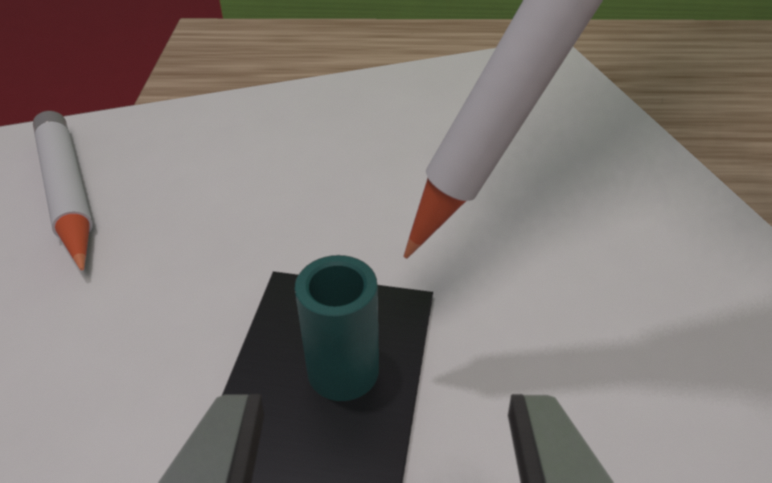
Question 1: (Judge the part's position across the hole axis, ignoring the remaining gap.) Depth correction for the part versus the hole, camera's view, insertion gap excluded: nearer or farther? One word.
nearer
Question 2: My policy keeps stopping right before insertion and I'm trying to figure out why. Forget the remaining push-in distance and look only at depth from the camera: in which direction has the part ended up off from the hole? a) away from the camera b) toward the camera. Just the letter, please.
a
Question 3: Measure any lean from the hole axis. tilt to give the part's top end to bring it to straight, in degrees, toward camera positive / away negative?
+7.9°
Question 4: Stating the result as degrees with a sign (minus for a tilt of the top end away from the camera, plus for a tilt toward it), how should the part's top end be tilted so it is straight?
+7.9°
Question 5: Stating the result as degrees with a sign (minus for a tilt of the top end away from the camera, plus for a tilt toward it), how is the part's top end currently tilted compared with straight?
-7.9°
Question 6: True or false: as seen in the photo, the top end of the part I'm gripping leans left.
False
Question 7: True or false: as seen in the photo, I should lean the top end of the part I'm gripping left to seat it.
True
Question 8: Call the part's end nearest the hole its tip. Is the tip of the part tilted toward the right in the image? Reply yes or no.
no
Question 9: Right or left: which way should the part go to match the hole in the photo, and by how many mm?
Left, 25.1 mm
